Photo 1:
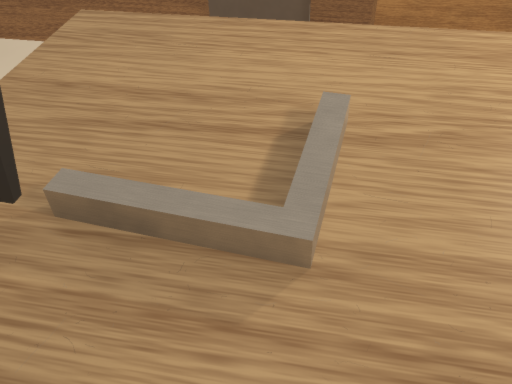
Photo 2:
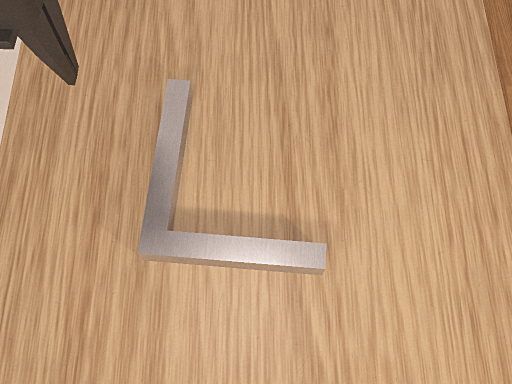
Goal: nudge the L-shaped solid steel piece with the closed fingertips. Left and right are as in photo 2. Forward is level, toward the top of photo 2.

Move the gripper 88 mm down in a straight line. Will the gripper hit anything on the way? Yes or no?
Yes
